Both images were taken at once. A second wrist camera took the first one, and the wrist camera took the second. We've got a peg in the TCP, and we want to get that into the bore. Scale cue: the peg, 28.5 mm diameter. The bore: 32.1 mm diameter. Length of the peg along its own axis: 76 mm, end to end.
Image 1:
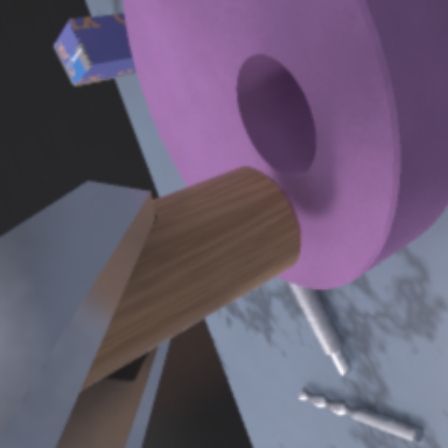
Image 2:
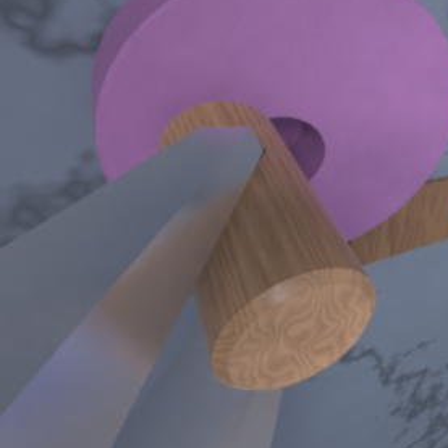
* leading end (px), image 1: (270, 215)
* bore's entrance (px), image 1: (274, 118)
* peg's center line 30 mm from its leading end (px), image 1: (154, 271)
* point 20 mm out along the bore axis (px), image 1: (202, 140)
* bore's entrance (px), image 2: (277, 158)
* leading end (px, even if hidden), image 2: (220, 142)
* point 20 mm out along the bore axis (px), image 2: (296, 189)
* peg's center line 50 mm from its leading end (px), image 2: (267, 250)
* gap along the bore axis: 10.1 mm
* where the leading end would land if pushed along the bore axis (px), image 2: (213, 126)
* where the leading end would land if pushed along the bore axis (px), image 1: (301, 200)
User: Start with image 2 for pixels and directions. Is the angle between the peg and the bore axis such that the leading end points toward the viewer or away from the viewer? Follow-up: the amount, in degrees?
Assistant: 0 degrees
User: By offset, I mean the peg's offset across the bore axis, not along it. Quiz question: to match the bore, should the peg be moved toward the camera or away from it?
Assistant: Away from it
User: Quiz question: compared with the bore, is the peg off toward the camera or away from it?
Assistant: Toward it
